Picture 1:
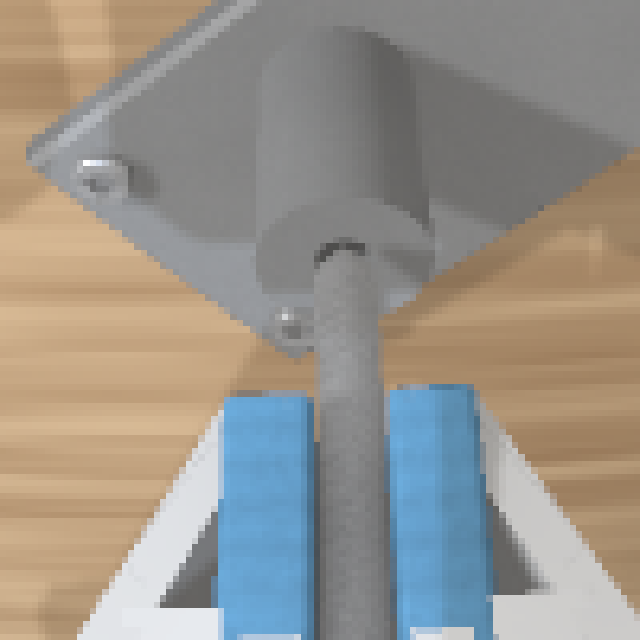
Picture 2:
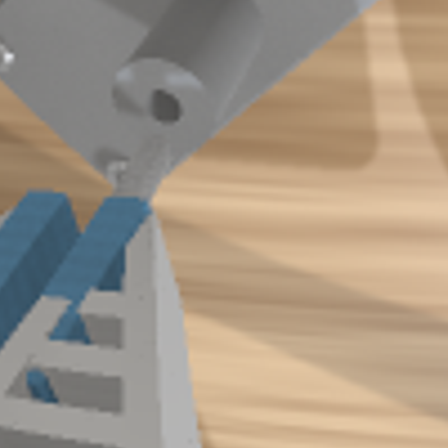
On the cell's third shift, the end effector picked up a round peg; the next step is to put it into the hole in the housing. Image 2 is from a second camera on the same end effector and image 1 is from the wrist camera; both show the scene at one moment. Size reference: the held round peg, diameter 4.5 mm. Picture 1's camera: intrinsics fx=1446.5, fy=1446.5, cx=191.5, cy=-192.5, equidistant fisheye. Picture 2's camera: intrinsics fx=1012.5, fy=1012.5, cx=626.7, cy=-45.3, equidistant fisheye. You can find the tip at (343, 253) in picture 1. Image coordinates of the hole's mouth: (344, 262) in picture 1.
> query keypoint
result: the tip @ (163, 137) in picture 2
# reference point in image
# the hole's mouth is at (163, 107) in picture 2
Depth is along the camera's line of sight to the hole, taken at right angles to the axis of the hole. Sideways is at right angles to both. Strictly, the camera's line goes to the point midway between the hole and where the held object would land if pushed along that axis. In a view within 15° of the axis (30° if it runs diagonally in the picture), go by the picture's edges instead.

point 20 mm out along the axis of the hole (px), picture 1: (351, 467)
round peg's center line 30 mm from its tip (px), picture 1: (355, 576)
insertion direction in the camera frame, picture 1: [0.05, -0.46, 0.89]
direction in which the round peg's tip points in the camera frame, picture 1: [0.06, -0.41, 0.91]
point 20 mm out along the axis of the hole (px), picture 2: (101, 207)
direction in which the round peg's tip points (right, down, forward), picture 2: [-0.02, -0.47, 0.88]
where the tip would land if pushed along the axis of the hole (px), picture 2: (168, 127)
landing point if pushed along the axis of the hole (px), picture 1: (343, 234)

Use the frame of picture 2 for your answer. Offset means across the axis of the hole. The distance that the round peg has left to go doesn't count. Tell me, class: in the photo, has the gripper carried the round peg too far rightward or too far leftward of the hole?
It has carried it too far rightward.

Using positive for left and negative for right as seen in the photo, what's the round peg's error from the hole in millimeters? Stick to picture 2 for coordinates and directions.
-2.0 mm

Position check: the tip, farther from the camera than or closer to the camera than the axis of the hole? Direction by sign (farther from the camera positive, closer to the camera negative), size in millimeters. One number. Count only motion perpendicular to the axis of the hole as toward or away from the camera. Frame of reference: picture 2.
+2.4

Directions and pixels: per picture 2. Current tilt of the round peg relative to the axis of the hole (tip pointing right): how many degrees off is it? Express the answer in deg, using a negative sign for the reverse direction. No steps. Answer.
-1.9
